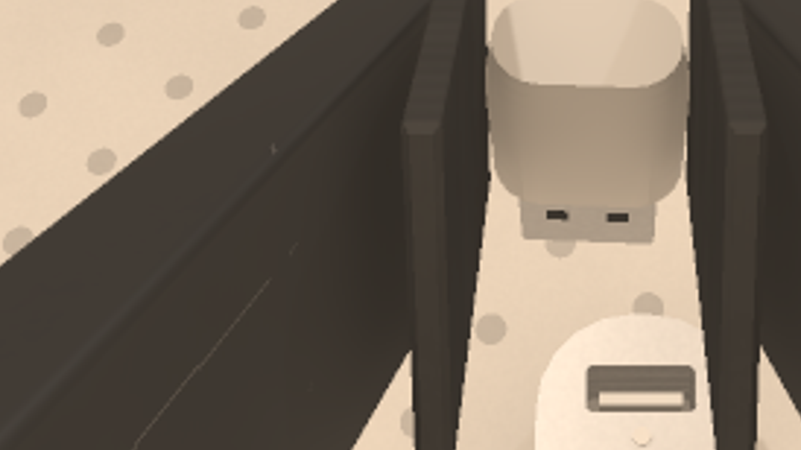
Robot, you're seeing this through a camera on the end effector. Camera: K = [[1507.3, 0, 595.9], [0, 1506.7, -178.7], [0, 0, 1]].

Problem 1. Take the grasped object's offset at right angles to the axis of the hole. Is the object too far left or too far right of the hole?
left

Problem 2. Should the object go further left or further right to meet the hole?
right

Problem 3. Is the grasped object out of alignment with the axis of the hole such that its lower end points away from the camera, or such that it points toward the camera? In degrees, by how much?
0 degrees

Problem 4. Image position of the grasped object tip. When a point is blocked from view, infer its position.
(588, 219)

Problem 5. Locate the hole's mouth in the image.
(640, 388)

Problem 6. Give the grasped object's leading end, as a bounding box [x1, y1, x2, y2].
[522, 194, 654, 245]

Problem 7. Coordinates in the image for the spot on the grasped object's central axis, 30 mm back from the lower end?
(587, 54)

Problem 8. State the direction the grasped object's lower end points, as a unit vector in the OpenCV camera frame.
[0.00, 0.63, 0.78]

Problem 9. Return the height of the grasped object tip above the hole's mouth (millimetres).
45.9 mm

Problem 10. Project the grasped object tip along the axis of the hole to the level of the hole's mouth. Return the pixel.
(590, 386)
